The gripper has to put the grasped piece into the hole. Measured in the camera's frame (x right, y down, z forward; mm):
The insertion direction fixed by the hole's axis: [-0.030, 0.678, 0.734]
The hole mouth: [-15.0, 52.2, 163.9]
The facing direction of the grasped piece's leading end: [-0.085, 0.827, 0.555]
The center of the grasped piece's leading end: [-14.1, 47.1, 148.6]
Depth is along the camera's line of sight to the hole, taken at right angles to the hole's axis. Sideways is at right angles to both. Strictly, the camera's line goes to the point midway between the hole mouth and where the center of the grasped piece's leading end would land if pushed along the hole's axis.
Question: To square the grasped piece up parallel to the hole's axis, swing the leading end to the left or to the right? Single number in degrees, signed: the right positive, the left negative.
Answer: 5
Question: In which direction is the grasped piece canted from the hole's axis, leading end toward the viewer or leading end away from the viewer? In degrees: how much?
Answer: Toward, 13 degrees
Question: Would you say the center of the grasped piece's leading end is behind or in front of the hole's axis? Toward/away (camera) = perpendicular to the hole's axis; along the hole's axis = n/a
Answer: In front
